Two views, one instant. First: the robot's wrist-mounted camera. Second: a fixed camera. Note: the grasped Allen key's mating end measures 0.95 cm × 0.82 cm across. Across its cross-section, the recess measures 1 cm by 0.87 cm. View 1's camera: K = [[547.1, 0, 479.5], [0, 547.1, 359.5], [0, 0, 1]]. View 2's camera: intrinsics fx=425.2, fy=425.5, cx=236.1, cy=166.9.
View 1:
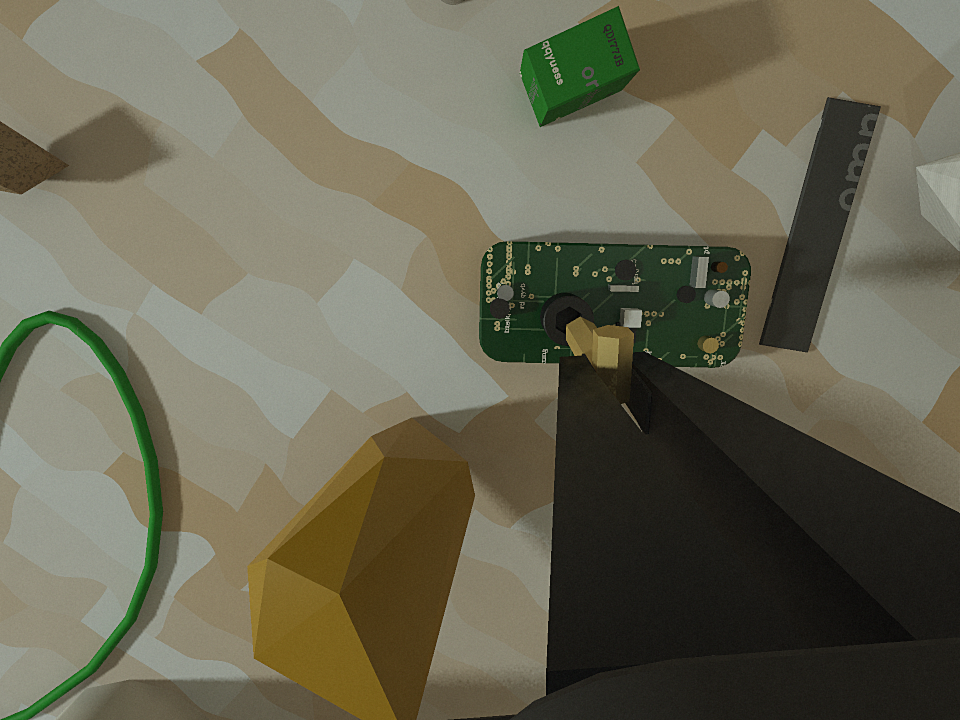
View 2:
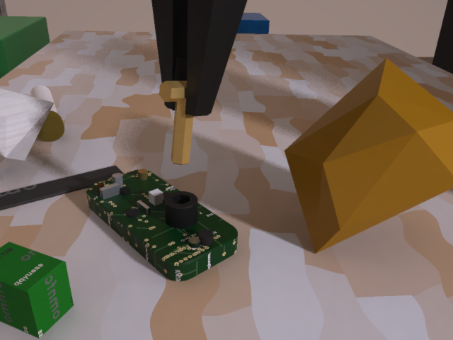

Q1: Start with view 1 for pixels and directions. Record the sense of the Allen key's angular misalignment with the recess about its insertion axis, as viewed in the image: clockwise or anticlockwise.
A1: anticlockwise

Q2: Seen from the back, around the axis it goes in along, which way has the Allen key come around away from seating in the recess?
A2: Counterclockwise

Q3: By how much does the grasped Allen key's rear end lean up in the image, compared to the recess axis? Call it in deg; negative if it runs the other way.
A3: -10.3

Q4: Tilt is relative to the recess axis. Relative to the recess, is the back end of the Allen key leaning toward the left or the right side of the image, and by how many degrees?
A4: Toward the right side, 3.6 degrees

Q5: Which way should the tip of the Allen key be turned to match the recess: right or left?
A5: Right
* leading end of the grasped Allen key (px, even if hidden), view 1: (579, 331)
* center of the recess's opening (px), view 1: (568, 321)
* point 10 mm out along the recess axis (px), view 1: (573, 325)
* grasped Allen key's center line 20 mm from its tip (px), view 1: (595, 356)
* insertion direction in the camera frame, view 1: [0.02, -0.21, 0.98]
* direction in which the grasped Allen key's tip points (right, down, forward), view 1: [-0.05, -0.38, 0.92]
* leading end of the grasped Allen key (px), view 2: (179, 162)
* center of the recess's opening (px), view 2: (181, 199)
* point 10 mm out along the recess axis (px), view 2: (180, 182)
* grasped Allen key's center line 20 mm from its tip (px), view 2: (183, 122)
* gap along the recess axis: 21 mm
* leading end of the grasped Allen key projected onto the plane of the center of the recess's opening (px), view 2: (180, 199)
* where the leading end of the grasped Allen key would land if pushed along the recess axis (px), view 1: (569, 321)
